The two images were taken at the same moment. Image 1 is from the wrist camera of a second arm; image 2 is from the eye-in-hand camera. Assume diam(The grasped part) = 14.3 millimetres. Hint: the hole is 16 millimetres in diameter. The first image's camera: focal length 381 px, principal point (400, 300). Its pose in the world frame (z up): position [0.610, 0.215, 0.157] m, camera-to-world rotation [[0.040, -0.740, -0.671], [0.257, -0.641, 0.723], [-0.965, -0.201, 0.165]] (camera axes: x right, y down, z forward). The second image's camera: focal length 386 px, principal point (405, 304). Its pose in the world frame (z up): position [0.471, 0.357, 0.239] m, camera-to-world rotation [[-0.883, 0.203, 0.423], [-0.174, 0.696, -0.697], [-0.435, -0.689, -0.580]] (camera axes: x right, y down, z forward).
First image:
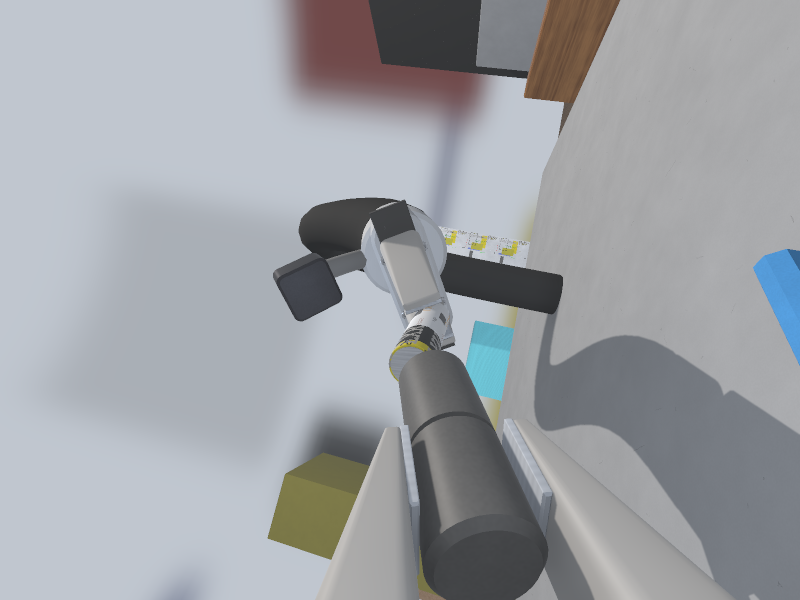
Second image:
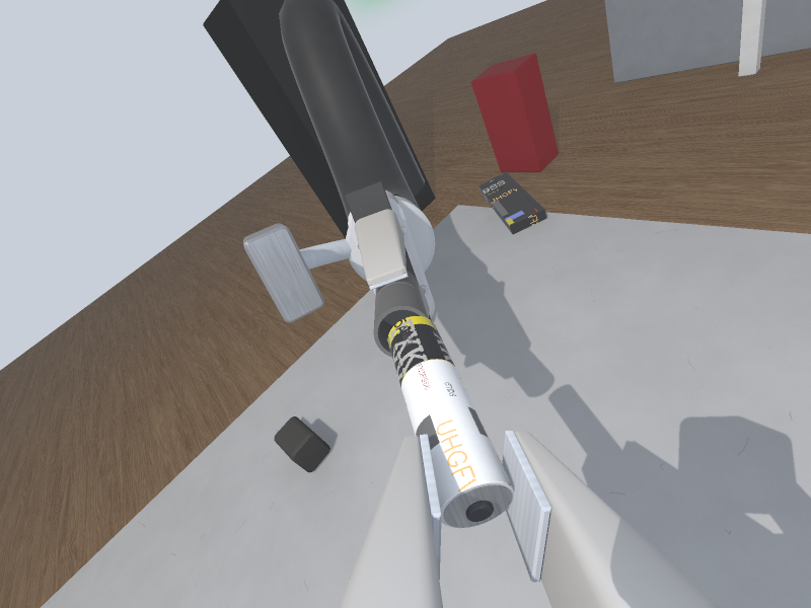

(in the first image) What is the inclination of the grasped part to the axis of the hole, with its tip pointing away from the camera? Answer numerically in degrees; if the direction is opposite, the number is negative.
-7.9

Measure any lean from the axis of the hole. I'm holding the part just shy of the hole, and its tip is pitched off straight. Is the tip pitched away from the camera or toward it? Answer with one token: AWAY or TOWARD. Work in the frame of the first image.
TOWARD

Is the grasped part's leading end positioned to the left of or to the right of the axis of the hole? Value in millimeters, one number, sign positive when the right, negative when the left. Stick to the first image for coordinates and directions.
-5.3

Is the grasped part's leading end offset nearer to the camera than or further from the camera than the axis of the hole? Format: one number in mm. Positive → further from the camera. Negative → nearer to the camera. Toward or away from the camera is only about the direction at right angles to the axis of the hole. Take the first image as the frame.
2.7

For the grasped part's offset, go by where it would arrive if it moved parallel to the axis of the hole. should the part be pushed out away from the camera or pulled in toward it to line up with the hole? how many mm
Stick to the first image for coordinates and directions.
pulled in toward the camera, 2.7 mm

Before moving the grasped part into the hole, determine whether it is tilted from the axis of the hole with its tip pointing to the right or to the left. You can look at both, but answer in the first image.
left

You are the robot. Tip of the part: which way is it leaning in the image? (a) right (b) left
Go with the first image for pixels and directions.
b

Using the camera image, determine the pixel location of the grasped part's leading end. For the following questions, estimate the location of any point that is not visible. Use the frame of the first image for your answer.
(410, 366)

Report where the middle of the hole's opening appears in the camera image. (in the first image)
(433, 381)

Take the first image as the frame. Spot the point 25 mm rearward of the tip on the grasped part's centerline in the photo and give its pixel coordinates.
(423, 337)

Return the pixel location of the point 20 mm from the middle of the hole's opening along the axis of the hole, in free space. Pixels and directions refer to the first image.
(423, 347)

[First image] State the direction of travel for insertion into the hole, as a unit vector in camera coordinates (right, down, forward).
[0.07, 0.34, -0.94]

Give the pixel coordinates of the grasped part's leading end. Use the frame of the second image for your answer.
(412, 335)

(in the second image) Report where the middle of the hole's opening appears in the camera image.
(402, 333)

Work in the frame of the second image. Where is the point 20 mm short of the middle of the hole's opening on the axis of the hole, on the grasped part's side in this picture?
(406, 362)

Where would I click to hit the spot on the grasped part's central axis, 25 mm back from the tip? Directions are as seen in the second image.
(437, 402)

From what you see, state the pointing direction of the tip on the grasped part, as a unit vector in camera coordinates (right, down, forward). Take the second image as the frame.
[-0.22, -0.54, 0.81]

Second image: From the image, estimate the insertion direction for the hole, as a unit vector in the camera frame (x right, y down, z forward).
[-0.06, -0.33, 0.94]

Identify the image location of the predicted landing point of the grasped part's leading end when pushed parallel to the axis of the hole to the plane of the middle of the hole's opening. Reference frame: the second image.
(408, 316)

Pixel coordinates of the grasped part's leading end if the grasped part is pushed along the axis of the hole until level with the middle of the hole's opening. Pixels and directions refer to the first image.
(416, 394)

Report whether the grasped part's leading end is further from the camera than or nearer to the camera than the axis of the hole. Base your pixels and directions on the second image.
nearer

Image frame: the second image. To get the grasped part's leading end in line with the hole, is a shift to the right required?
no

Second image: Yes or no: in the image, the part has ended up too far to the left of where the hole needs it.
No
